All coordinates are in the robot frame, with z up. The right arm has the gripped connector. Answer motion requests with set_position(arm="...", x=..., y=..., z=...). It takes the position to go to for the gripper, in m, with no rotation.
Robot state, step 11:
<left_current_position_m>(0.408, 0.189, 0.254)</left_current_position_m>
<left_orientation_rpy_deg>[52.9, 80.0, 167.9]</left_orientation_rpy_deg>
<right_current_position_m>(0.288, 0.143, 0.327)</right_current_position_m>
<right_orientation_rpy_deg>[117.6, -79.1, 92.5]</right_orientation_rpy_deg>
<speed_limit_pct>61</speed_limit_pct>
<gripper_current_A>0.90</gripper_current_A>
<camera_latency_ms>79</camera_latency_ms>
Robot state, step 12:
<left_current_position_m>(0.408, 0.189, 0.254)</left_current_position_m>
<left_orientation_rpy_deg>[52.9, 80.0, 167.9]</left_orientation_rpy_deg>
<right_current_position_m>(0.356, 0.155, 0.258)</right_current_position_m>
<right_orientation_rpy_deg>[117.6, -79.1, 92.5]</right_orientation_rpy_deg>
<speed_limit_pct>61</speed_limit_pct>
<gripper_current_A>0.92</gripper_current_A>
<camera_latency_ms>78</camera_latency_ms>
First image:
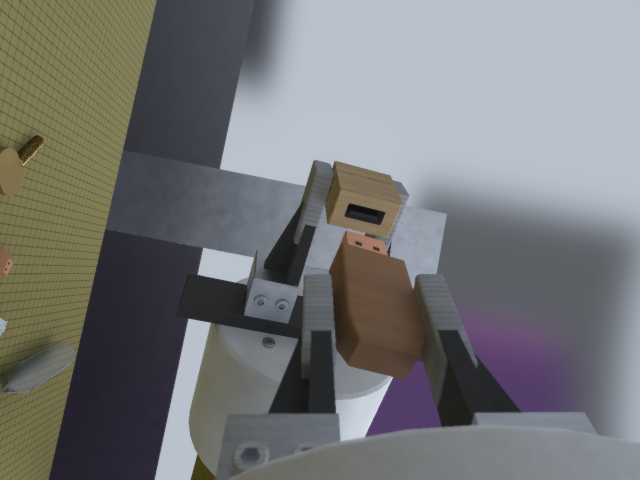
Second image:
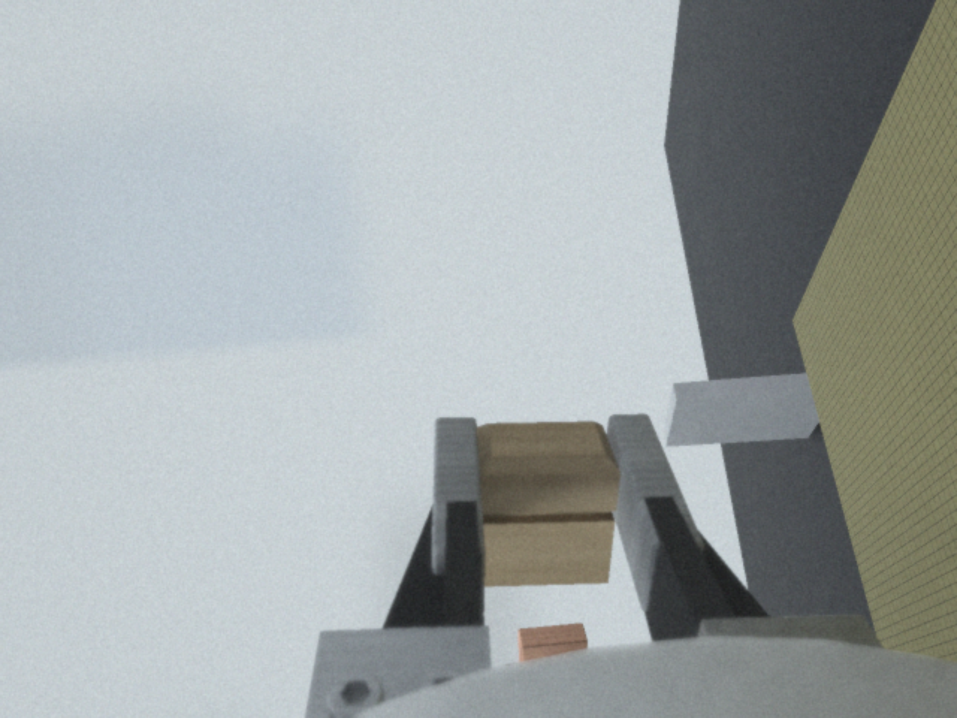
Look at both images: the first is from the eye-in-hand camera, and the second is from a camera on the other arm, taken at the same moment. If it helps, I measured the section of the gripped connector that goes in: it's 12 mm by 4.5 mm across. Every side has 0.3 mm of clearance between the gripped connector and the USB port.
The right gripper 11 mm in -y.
set_position(arm="right", x=0.356, y=0.144, z=0.258)

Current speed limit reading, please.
61%
